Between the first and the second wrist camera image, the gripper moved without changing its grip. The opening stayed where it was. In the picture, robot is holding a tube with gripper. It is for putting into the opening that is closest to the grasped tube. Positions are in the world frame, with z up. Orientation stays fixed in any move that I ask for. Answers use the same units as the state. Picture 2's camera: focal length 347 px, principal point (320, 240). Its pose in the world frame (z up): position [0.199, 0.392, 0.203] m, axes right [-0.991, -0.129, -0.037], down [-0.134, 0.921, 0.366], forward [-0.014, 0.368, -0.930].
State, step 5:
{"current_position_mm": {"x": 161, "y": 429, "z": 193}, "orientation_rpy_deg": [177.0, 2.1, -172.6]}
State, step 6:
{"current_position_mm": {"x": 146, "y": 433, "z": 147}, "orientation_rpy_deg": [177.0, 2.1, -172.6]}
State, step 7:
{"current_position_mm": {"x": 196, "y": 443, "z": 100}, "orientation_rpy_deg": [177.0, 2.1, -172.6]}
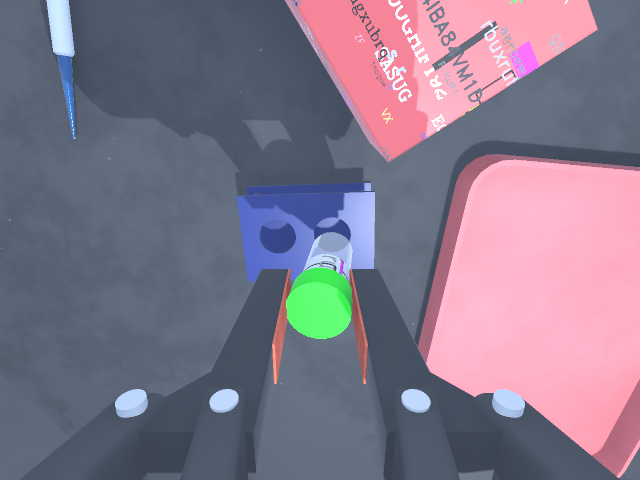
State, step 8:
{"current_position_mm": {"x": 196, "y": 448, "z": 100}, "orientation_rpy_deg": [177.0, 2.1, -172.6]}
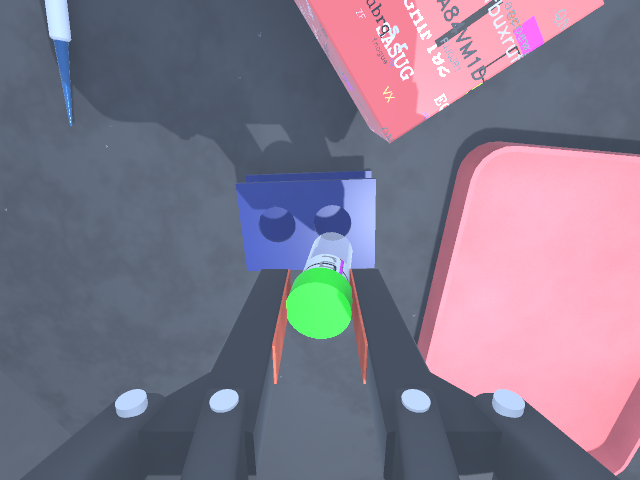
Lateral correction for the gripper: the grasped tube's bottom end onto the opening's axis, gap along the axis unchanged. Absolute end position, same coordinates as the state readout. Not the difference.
{"x": 197, "y": 444, "z": 100}
